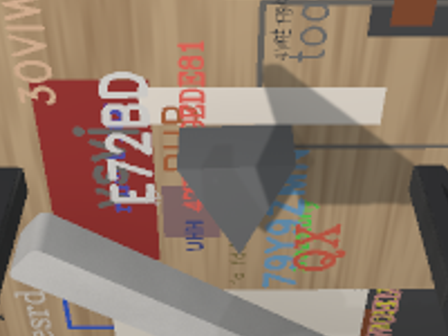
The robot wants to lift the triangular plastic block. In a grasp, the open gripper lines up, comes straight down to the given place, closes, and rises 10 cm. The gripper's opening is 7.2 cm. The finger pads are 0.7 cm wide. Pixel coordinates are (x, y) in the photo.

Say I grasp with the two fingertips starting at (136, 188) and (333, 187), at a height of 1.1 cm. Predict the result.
It's held firmly, and lifts cleanly.
